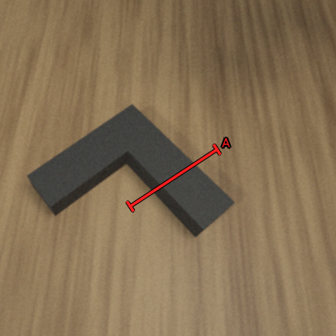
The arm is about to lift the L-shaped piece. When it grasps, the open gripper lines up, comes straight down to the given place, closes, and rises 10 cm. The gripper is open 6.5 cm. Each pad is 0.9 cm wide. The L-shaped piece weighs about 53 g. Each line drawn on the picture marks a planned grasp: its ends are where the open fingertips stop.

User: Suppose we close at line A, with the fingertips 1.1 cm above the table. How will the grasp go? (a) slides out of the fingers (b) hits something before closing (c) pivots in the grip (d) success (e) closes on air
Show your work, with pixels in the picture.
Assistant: Open fingertips: (130, 206) and (216, 149)
Way in: clear.
The fingers overlap it by 0.6 cm from their tips.
Width at the pads: 2.4 cm
Once gripped, the pads press on it about 5° from head-on.
Weight: about 53 g
Center of mass: (129, 168), 2.7 cm horizontally from the middle of where it's gripped
The pads can hold that.
Answer: d
